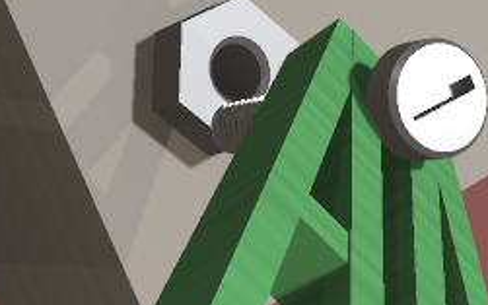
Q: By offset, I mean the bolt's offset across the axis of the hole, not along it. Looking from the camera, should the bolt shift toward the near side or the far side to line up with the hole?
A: Far side
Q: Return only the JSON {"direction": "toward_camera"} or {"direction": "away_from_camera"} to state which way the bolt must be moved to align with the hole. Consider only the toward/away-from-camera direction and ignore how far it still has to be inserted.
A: {"direction": "away_from_camera"}
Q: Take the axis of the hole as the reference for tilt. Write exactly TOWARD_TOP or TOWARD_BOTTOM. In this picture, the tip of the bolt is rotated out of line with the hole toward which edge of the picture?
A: TOWARD_TOP
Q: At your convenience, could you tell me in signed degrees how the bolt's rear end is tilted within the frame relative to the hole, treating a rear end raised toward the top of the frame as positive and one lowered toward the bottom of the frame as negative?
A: -3°
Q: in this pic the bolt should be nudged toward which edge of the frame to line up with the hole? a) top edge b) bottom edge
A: a
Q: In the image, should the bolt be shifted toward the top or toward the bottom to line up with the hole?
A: Toward the top
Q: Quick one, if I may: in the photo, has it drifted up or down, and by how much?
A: Down, 4 mm
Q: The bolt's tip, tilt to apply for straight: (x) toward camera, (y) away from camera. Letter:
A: x
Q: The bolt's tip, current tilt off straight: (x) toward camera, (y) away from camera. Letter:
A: y
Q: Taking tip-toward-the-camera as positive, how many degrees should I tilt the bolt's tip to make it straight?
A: 4 degrees
